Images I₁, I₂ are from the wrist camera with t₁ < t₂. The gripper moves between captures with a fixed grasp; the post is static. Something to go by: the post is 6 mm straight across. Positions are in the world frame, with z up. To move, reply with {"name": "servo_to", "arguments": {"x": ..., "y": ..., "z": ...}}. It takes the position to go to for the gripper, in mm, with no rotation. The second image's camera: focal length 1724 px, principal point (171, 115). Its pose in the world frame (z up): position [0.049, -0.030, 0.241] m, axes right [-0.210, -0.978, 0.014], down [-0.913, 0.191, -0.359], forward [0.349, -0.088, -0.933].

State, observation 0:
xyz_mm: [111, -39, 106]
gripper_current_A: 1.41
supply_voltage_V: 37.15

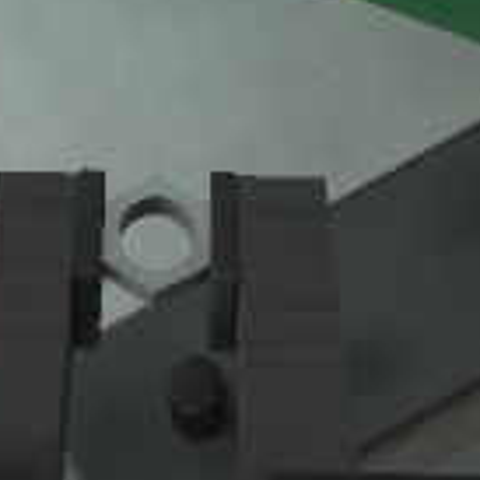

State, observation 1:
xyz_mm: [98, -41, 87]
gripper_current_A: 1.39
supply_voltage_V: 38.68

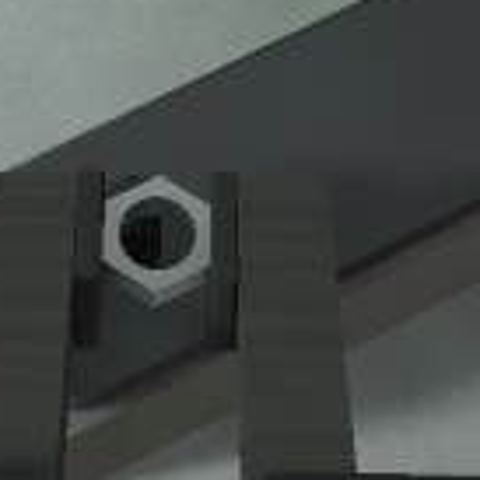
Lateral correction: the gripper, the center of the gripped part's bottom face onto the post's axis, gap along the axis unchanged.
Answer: {"name": "servo_to", "arguments": {"x": 103, "y": -40, "z": 87}}
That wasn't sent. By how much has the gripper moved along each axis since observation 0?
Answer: [-13, -2, -19]
